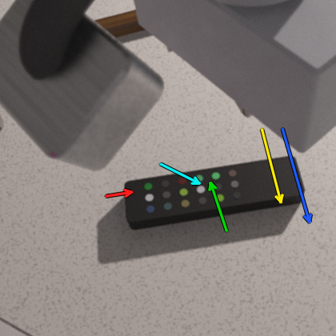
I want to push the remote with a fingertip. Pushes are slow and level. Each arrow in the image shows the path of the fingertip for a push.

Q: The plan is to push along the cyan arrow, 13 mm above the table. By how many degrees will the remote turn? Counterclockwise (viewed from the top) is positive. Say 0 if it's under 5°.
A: 10
